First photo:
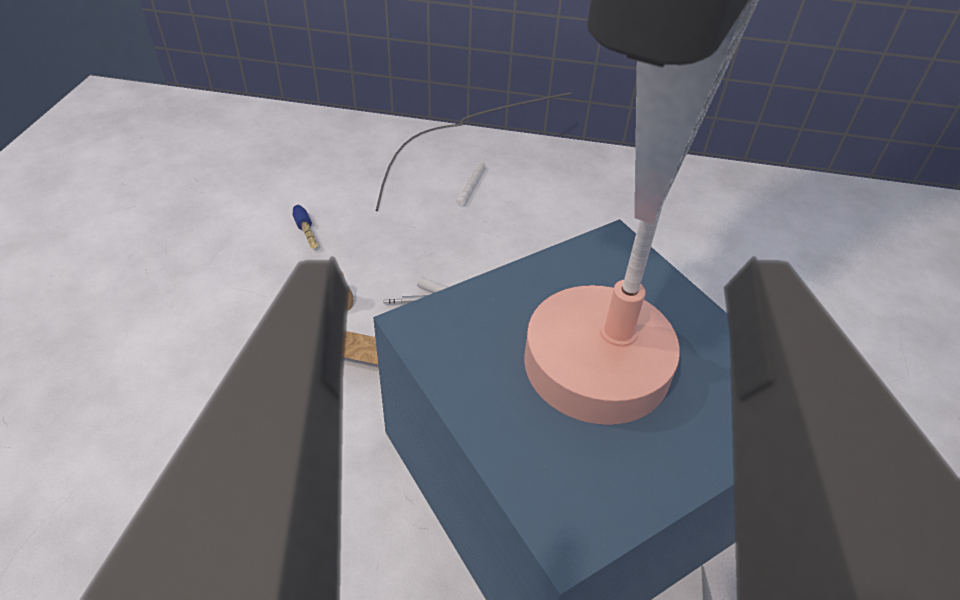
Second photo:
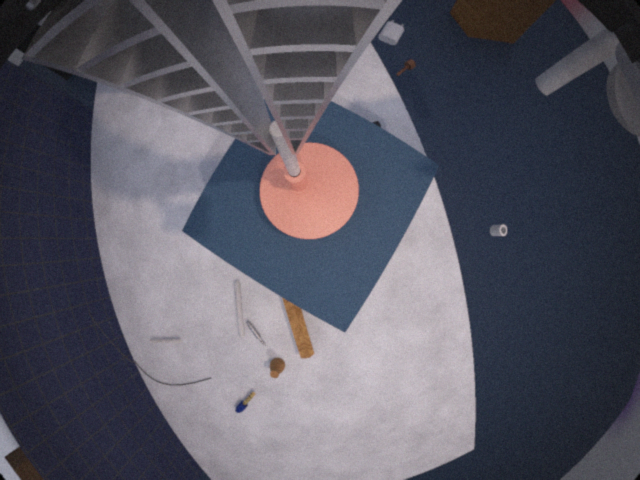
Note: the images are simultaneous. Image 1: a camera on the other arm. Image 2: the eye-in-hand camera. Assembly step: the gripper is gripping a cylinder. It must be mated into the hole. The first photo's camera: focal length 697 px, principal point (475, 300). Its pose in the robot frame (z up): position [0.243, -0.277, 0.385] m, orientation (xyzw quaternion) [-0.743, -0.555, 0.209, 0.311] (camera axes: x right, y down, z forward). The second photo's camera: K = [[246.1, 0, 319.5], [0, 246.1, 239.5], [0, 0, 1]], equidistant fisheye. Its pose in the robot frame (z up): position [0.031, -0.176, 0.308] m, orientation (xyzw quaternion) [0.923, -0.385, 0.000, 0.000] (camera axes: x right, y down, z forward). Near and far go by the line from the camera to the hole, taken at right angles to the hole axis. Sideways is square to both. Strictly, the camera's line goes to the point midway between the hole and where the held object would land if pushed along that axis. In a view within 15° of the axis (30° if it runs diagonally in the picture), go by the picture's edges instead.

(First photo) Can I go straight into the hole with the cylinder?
Yes. It's lined up and straight, so slide it straight in.
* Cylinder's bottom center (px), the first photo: (630, 288)
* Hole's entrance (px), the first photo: (629, 289)
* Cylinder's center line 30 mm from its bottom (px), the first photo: (644, 238)
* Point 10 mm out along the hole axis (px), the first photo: (634, 274)
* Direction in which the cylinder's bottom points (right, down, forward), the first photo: [-0.03, 0.69, 0.72]
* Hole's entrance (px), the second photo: (294, 171)
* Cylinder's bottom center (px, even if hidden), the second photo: (294, 170)
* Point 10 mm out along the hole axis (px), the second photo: (292, 166)
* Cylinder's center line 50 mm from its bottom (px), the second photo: (282, 138)
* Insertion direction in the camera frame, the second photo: [0.00, 0.00, 1.00]
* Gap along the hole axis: 1.1 mm
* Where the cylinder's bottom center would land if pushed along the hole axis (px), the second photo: (294, 171)
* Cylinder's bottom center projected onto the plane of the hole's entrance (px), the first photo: (630, 290)
